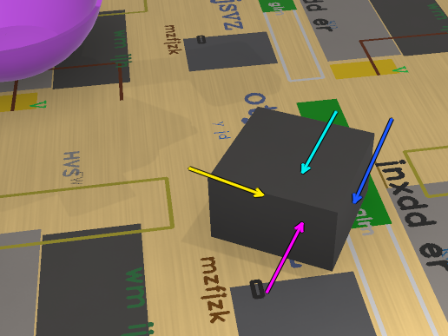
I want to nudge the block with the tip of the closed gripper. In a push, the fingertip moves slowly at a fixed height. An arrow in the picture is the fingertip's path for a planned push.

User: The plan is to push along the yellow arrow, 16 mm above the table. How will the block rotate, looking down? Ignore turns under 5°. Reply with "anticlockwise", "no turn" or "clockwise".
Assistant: anticlockwise
